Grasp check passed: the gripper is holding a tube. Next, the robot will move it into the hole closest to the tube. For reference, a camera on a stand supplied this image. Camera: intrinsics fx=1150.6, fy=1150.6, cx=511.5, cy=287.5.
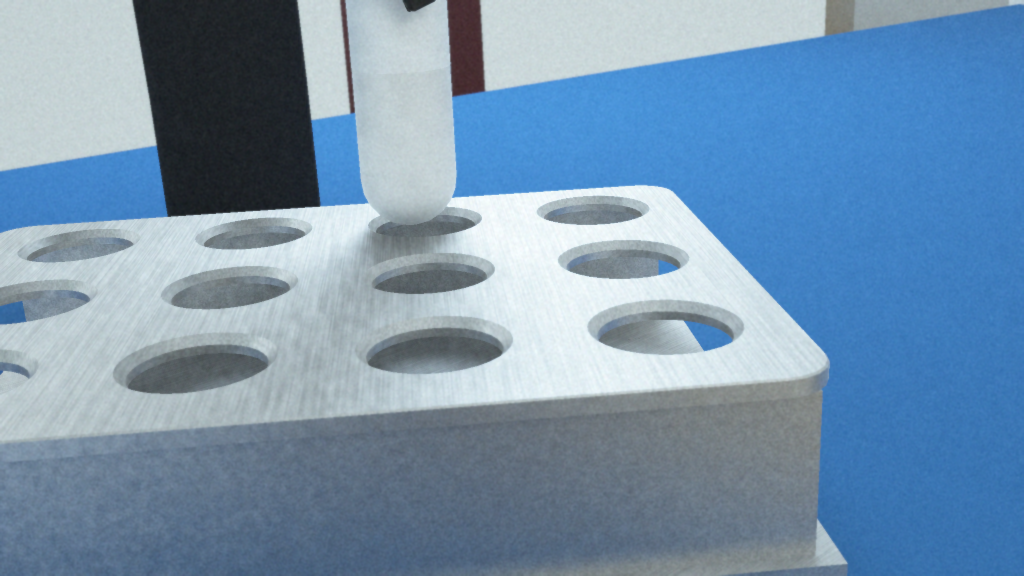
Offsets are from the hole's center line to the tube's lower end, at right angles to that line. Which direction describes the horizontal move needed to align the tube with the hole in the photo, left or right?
Right
